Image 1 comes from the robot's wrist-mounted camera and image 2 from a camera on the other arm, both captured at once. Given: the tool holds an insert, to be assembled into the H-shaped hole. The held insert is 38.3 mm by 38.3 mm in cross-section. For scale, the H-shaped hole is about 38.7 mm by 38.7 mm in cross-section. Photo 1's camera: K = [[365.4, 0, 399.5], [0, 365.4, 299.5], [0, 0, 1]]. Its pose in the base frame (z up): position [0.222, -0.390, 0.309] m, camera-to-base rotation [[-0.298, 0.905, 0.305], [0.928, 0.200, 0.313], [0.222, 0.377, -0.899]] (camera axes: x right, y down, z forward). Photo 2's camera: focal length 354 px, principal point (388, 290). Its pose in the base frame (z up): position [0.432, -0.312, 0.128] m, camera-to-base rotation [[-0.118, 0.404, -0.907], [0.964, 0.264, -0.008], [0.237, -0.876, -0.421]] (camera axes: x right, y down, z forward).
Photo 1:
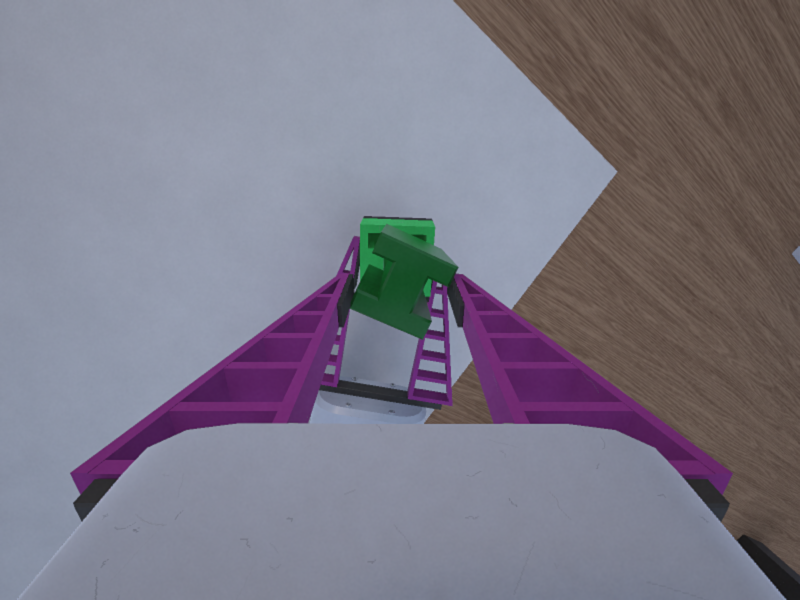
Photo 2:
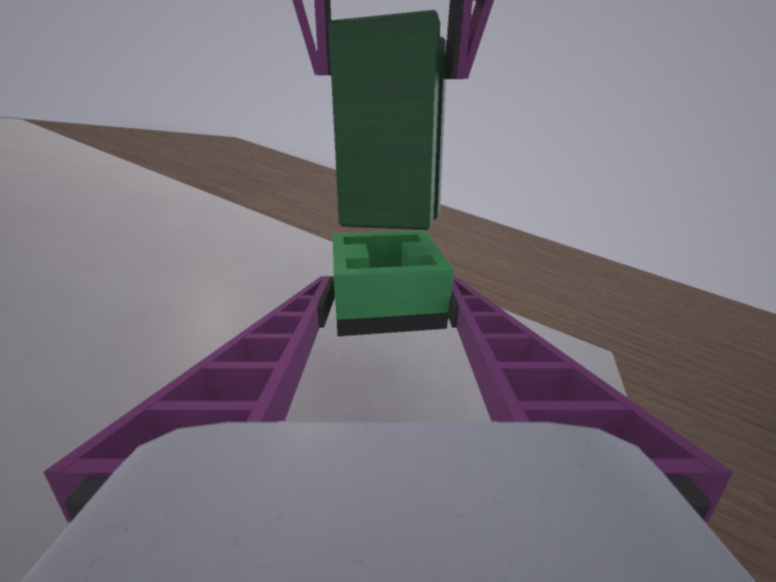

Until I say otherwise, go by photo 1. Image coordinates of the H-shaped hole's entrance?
(396, 261)
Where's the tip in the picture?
(401, 263)
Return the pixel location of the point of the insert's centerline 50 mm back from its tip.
(402, 278)
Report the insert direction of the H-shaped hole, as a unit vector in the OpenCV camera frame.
[0.00, -0.39, 0.92]
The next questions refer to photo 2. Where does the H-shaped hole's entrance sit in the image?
(386, 249)
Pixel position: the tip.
(393, 221)
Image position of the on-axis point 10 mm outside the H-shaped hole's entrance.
(386, 229)
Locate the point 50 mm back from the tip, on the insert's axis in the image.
(393, 98)
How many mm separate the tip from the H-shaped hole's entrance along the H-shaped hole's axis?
12.4 mm
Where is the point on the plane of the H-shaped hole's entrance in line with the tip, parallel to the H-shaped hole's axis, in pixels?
(392, 247)
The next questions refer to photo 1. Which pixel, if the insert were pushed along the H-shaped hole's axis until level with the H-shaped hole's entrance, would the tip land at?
(401, 257)
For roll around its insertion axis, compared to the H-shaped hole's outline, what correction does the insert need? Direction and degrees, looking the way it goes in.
Counterclockwise 22°
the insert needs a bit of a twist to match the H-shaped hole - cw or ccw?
ccw
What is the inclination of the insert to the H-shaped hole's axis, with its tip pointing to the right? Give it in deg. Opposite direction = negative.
0
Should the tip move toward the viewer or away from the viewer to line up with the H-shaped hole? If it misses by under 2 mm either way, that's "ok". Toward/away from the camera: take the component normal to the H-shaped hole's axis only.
away
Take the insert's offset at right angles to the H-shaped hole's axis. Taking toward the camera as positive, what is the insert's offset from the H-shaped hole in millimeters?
2.9 mm
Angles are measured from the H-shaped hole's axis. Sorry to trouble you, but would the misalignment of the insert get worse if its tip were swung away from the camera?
Yes
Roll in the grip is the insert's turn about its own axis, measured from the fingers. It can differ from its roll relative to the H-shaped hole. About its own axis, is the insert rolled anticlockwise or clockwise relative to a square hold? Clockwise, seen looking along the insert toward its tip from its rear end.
clockwise
